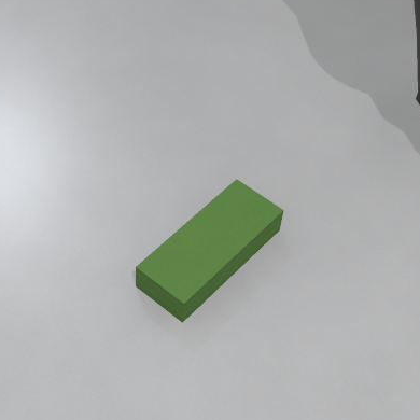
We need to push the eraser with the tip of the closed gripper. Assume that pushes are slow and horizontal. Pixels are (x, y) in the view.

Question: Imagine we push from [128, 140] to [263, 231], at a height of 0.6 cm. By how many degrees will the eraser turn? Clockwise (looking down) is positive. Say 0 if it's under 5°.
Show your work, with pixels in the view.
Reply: In the view, it goes mostly right.
The center of mass is at [210, 247].
The push's line passes above the center of mass.
Pushing right, above the center of mass, turns it clockwise.
Answer: 51
